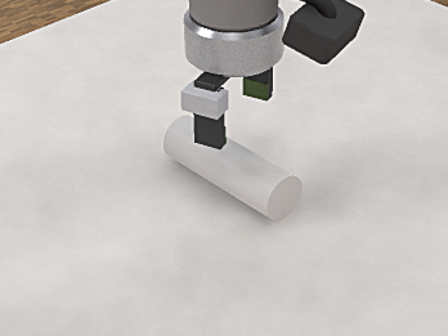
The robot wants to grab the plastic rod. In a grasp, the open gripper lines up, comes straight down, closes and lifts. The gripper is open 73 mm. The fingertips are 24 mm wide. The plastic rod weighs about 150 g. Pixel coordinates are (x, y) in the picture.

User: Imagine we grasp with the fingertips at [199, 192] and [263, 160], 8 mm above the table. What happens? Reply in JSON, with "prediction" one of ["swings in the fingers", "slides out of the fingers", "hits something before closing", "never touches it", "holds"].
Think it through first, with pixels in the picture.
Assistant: Way in: clear.
The fingers overlap it by 33 mm from their tips.
Width at the pads: 41 mm
Once gripped, the pads press on it head-on.
Weight: about 150 g
Center of mass: [230, 166], 1 mm horizontally from the middle of where it's gripped
The pads can hold that.
Answer: {"prediction": "holds"}
